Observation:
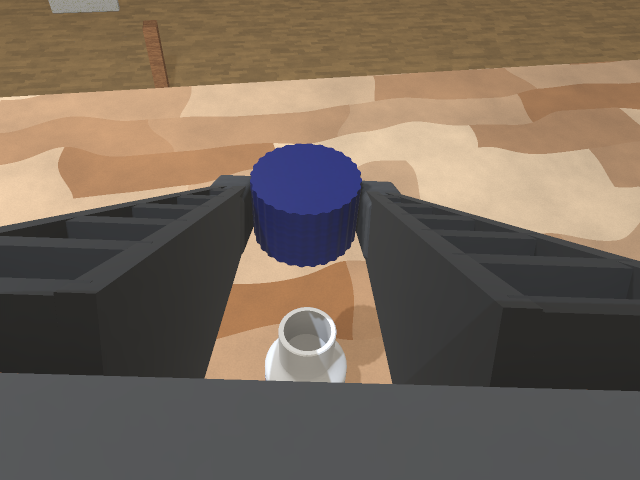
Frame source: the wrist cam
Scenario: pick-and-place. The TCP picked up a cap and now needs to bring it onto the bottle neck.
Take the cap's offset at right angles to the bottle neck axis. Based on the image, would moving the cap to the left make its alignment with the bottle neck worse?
Yes
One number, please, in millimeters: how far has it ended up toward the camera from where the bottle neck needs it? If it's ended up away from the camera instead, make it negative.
-2.2 mm
